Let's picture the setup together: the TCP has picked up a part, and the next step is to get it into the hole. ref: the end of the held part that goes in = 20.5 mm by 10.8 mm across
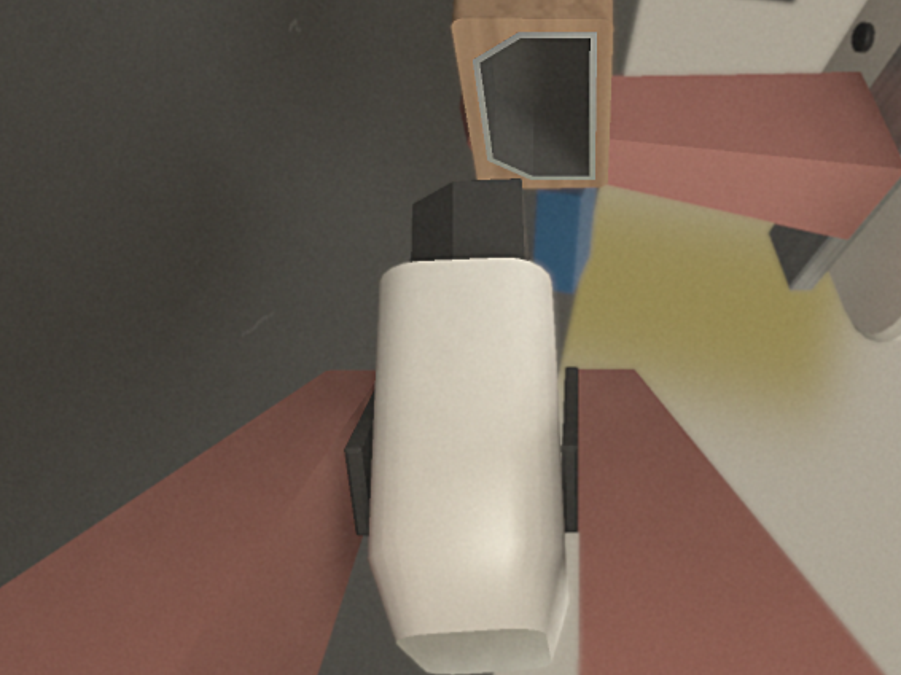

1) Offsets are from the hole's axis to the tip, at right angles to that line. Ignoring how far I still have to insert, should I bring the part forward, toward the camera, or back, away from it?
I should bring it forward.

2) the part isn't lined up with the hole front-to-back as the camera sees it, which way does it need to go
forward, toward the camera

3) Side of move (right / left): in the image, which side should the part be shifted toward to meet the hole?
Right

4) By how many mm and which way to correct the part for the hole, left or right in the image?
6 mm right

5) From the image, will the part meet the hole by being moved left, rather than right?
No

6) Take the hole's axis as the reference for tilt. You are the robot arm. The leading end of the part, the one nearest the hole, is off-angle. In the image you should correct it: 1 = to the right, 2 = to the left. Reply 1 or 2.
1

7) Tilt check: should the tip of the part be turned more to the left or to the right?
right

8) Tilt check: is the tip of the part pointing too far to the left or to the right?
left
